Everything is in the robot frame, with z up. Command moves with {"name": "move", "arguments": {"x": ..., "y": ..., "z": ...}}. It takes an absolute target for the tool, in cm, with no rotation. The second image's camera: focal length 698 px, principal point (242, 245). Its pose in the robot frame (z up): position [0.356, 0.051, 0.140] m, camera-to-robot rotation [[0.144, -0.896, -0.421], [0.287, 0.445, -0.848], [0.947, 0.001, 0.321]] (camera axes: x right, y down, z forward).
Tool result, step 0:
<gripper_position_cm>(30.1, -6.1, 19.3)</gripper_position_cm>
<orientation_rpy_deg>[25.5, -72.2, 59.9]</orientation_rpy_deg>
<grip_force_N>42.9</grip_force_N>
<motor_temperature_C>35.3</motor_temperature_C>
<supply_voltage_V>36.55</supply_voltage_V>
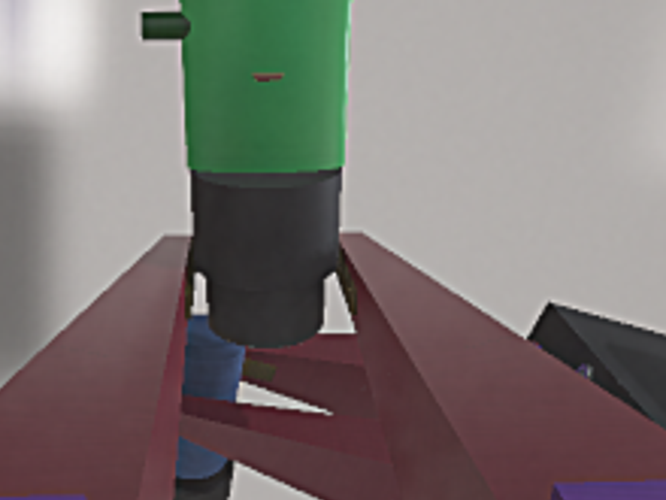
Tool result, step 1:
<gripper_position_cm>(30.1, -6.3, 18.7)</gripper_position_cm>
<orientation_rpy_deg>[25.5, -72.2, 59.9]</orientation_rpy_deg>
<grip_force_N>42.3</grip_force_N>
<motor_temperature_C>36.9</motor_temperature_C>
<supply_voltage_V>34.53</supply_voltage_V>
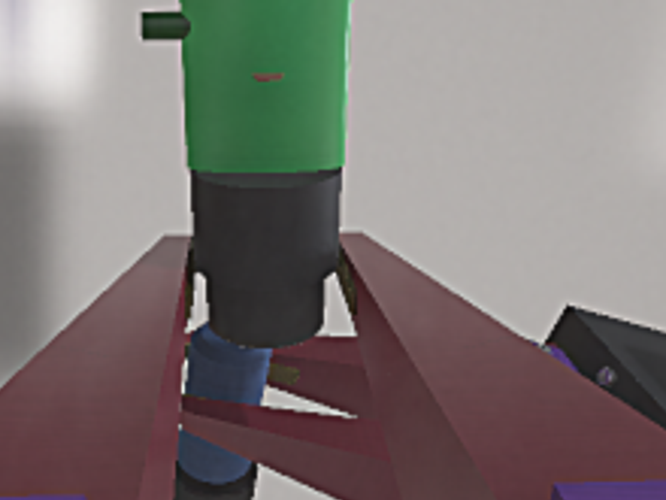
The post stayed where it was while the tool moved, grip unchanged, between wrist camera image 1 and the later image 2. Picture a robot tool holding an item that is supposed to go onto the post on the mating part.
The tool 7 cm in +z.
{"name": "move", "arguments": {"x": 30.1, "y": -6.3, "z": 25.7}}
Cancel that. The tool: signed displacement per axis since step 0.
(0.0, -0.2, -0.6)
